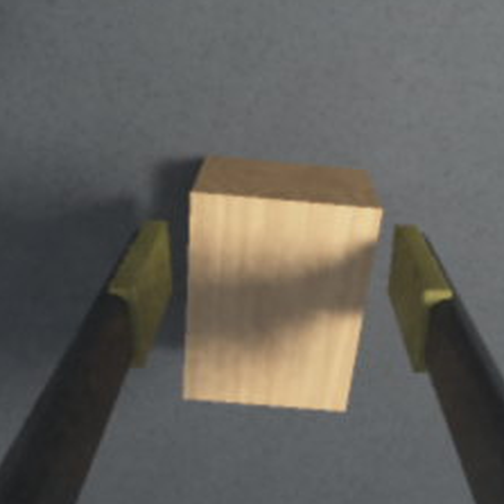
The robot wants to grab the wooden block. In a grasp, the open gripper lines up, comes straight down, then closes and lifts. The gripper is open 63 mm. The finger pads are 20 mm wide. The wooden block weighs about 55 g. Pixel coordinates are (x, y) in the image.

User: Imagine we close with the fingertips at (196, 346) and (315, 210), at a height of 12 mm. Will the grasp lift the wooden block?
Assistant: No.
